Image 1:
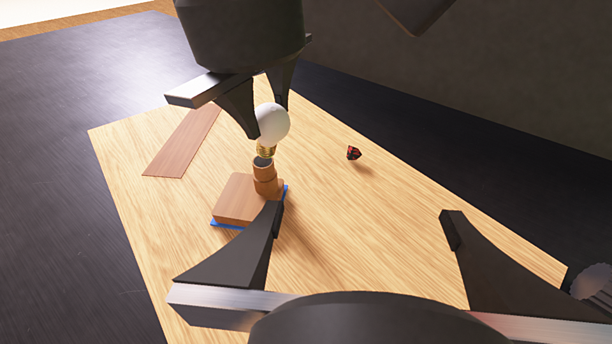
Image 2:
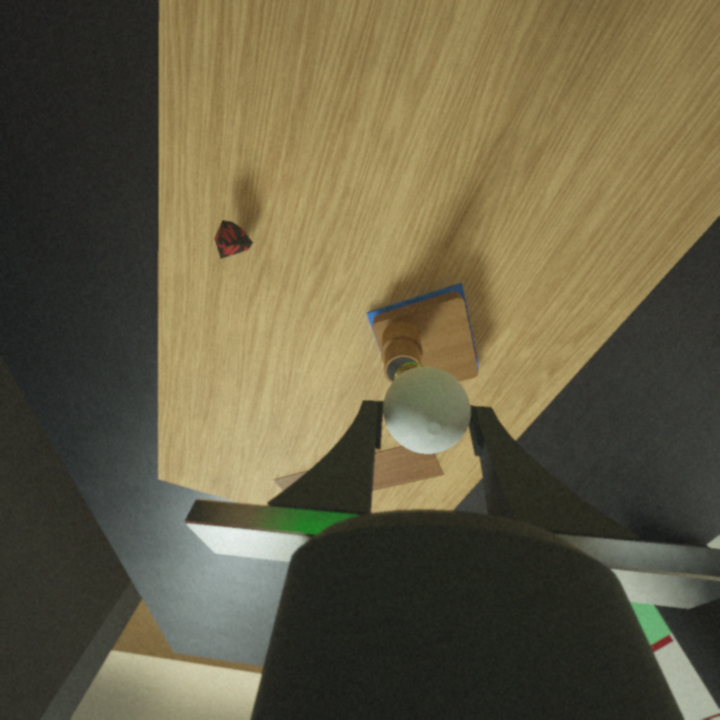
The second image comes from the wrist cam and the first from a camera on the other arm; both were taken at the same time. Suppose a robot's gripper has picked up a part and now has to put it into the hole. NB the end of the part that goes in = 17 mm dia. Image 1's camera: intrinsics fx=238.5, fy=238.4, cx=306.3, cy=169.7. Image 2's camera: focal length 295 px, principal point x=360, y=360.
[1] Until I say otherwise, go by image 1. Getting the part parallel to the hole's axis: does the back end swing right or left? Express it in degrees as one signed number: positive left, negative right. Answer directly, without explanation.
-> 10
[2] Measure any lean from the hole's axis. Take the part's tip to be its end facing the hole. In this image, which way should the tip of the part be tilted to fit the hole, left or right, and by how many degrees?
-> Right, 10 degrees
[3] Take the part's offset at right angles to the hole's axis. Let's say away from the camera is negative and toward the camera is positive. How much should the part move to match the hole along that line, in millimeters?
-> -7.0 mm
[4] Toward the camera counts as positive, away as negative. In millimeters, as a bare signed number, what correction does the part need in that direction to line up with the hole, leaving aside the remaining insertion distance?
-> -7.0
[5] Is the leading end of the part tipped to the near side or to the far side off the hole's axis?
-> far side
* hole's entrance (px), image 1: x=262, y=160
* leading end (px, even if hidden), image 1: x=265, y=151
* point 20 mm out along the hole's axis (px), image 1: x=260, y=144
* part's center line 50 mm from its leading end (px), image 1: x=273, y=109
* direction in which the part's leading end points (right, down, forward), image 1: [-0.25, 0.52, 0.81]
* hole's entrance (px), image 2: x=403, y=371
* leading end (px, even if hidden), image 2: x=411, y=378
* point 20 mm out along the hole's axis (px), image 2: x=404, y=393
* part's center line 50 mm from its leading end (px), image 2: x=433, y=427
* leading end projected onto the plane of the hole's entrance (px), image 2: x=409, y=359
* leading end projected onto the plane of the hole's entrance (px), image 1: x=267, y=165
